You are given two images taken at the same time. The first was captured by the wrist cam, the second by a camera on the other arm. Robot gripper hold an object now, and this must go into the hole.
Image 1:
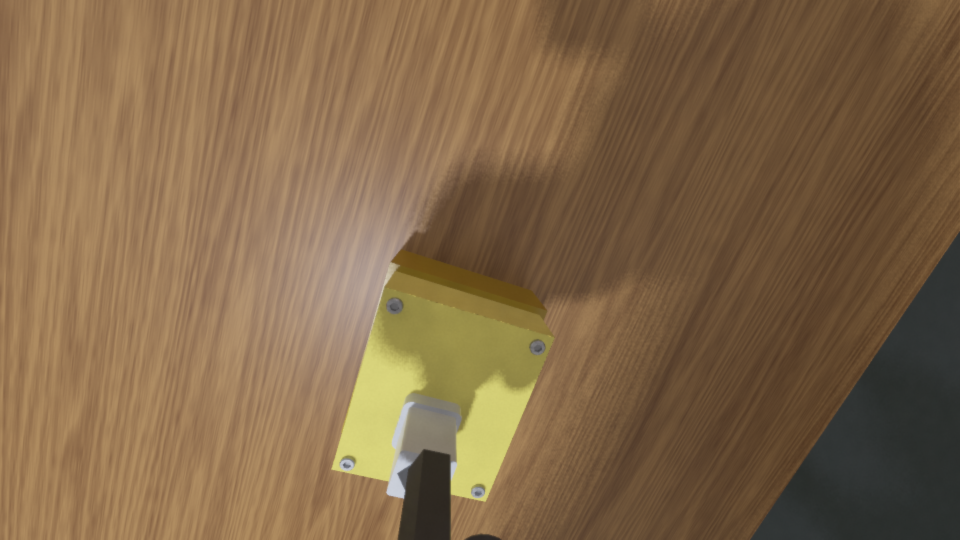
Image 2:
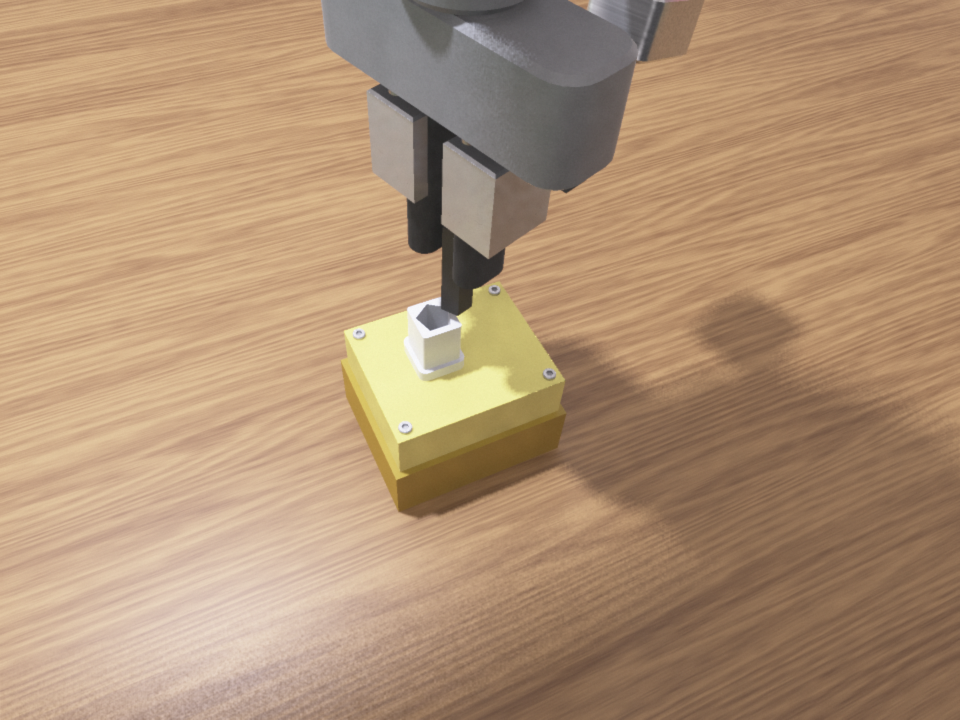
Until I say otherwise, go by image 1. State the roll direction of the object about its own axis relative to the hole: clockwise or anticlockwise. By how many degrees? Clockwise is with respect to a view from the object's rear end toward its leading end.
19 deg anticlockwise
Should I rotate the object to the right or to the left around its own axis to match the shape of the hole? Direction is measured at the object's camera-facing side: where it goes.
right
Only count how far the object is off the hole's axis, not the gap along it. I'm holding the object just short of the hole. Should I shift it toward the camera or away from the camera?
I should shift it away from the camera.
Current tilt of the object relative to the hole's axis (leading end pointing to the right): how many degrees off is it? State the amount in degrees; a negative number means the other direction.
0
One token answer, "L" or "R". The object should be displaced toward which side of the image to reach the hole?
L
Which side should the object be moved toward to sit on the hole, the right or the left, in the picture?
left
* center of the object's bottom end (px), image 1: (431, 467)
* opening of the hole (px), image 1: (421, 478)
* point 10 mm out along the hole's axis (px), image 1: (418, 506)
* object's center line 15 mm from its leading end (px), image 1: (428, 512)
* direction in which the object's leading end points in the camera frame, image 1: [-0.08, -0.26, 0.96]
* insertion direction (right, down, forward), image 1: [-0.08, -0.26, 0.96]
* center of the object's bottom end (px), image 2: (455, 303)
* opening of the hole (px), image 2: (434, 316)
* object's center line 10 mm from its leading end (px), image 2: (456, 287)
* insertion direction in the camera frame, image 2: [-0.05, 0.61, 0.79]
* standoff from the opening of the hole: 5 mm
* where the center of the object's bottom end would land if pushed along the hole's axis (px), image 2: (455, 311)
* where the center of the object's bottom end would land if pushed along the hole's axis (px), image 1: (432, 454)
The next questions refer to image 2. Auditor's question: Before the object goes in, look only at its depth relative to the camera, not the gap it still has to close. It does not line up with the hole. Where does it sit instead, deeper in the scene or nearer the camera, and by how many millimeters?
Deeper in the scene, 3 mm
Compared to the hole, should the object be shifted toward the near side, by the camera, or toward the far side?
Toward the near side, 3 mm.
